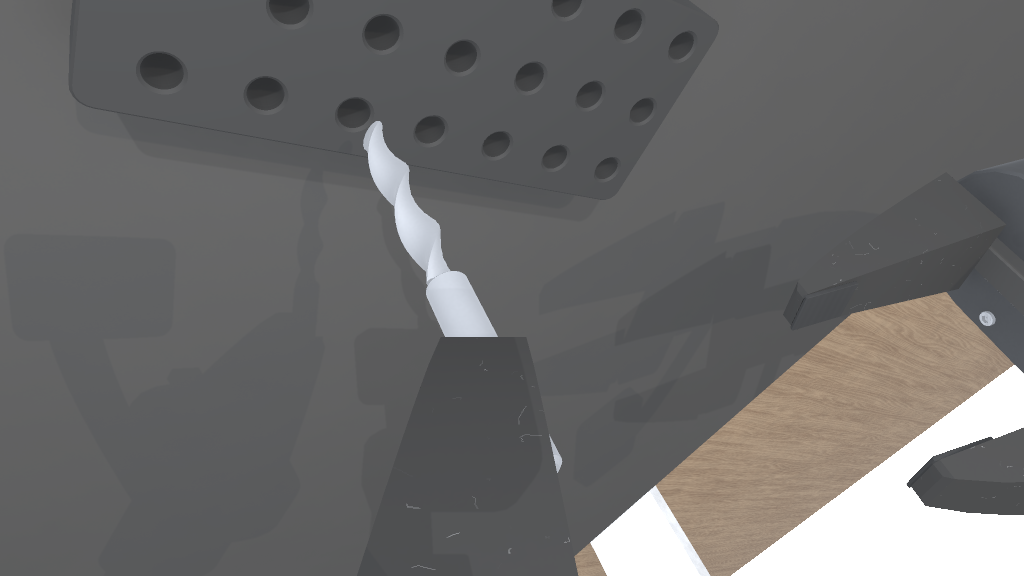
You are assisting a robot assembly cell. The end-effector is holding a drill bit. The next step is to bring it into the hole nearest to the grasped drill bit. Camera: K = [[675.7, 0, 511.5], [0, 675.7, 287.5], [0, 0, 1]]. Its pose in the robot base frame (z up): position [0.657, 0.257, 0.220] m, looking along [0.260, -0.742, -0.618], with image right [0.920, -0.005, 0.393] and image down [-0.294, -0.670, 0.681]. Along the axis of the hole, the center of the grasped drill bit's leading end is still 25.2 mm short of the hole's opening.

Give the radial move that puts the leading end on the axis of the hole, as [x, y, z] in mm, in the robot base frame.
[-0.3, -8.4, 0.0]
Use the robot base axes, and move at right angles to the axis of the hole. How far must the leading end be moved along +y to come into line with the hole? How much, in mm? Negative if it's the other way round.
-8.4
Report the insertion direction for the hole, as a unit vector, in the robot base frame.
[0.00, 0.00, -1.00]
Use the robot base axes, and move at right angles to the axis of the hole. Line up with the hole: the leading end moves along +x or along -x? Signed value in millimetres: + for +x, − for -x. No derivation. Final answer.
-0.3
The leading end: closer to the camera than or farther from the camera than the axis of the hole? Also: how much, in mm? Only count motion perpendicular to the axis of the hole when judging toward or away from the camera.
closer, 8.1 mm
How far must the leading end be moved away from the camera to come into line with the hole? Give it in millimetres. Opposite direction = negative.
8.1
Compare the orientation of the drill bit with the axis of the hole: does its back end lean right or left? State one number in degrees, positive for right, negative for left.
0
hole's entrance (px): (354, 115)
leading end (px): (372, 135)
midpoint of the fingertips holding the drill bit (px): (485, 368)
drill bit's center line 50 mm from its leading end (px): (428, 250)
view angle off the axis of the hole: 33°
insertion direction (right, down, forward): [-0.39, -0.68, 0.62]
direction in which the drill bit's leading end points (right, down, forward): [-0.39, -0.68, 0.62]
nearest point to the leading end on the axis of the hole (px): (376, 160)
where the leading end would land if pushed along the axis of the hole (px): (350, 91)
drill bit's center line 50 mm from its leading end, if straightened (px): (428, 250)
